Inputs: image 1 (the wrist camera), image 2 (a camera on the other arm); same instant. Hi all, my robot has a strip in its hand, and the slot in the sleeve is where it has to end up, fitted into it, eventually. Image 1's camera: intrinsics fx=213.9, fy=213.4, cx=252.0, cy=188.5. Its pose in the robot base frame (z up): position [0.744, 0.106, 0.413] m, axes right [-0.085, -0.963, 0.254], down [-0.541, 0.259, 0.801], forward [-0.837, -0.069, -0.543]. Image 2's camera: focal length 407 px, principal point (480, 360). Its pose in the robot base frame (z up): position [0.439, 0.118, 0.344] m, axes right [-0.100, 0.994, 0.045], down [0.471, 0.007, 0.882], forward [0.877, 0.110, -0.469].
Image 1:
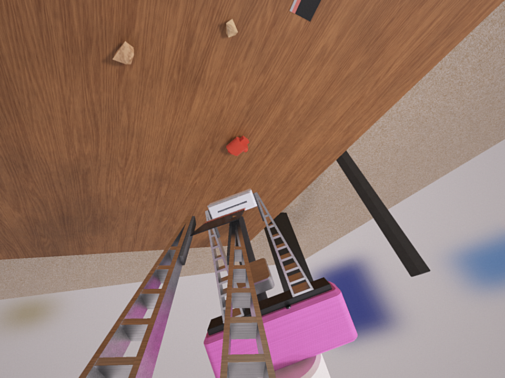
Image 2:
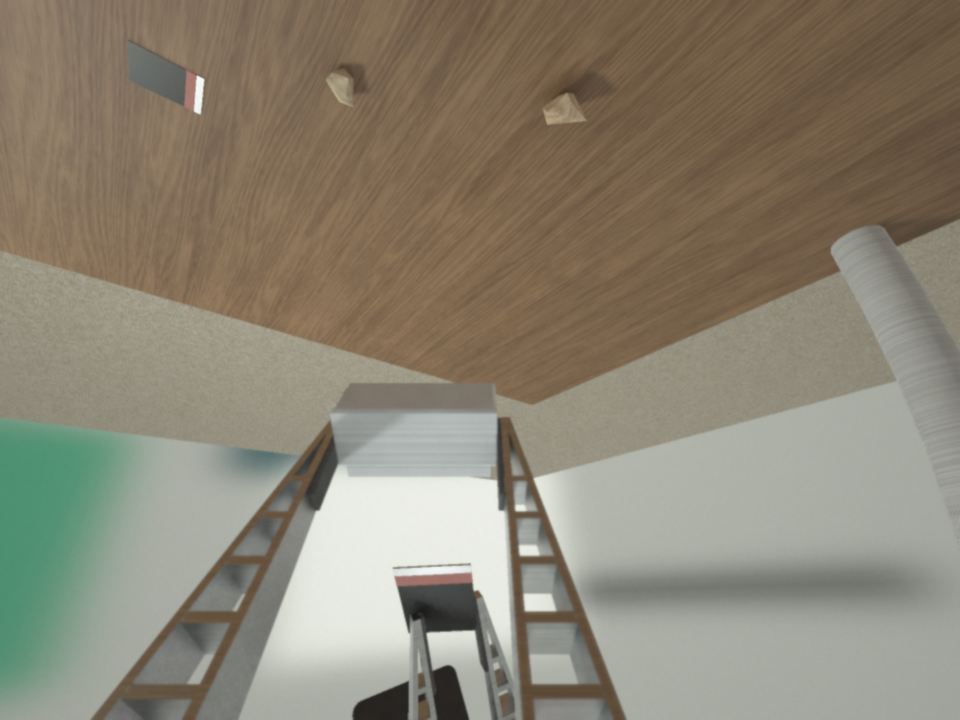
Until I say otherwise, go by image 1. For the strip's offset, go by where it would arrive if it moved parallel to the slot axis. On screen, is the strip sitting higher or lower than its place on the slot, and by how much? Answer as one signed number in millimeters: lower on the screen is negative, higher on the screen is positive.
+2.5 mm
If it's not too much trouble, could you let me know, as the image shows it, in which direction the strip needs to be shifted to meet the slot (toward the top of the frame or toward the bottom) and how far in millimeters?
Toward the bottom of the frame, 2.5 mm
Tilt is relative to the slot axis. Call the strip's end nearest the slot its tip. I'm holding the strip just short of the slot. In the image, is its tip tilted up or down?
Down
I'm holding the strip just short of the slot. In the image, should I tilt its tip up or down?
Up
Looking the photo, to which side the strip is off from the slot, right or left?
Left
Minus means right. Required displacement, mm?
-1.1 mm
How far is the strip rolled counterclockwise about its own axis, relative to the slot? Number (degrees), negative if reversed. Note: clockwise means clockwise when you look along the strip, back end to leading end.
0
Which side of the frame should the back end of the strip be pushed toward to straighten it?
Right
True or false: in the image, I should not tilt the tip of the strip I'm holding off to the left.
False
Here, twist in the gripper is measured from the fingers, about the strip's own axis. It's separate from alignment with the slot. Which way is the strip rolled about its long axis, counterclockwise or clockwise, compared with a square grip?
counterclockwise
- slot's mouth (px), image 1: (232, 206)
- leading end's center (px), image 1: (226, 214)
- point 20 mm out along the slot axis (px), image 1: (230, 210)
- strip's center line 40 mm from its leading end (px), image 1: (214, 227)
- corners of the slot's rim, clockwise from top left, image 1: (216, 211), (246, 200), (247, 202), (217, 213)
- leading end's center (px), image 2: (431, 566)
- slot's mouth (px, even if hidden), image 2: (422, 462)
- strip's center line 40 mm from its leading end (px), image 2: (442, 629)
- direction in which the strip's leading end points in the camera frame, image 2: [-0.06, -0.88, -0.46]
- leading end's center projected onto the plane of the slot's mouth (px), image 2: (424, 457)
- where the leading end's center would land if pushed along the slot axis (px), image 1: (230, 204)
